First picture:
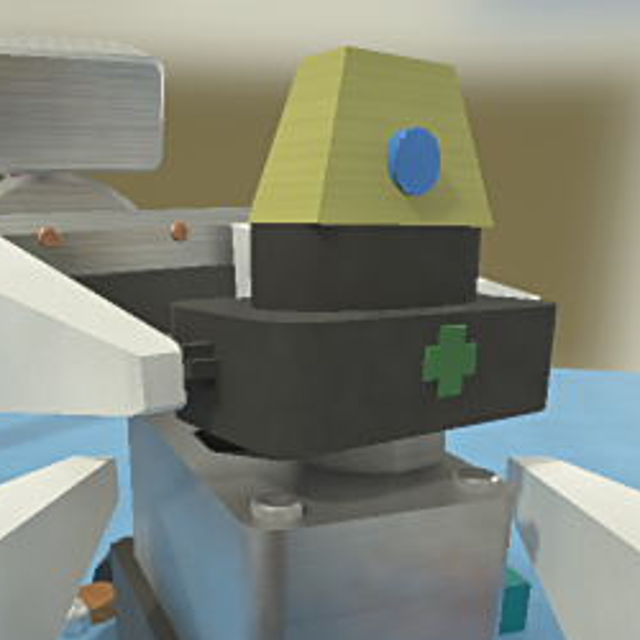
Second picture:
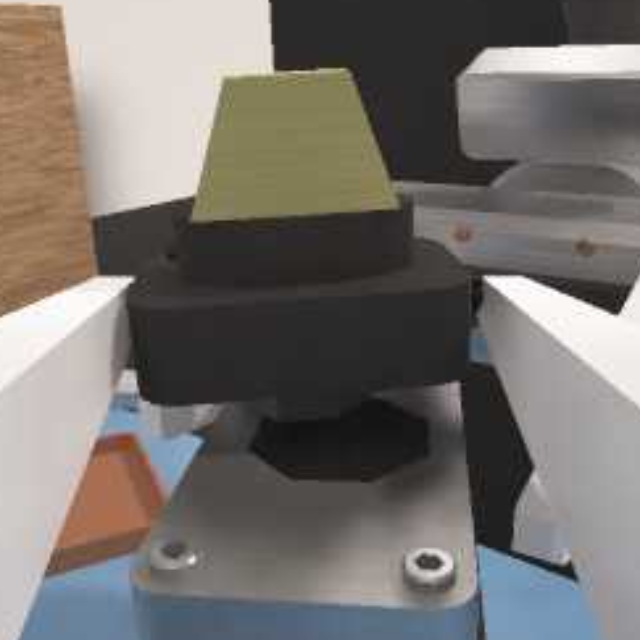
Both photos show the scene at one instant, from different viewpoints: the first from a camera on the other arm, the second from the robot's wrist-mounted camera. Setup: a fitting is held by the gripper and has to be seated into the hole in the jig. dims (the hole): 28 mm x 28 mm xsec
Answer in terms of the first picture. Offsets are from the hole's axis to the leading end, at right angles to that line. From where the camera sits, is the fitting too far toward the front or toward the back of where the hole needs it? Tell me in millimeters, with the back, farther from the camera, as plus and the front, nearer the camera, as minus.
-11 mm
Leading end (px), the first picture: (365, 450)
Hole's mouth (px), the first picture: (280, 434)
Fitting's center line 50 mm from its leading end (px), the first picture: (377, 103)
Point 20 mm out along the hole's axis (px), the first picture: (281, 316)
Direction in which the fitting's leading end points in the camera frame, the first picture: [-0.01, 0.95, 0.31]
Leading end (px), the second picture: (303, 390)
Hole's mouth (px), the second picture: (340, 435)
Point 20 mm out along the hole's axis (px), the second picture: (335, 317)
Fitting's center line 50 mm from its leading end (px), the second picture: (287, 106)
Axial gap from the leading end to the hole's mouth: 1 mm
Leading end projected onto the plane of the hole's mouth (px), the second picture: (304, 393)
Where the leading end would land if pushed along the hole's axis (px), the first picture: (365, 455)

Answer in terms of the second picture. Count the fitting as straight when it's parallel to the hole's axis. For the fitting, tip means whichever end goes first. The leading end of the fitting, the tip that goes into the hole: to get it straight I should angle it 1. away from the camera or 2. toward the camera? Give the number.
2
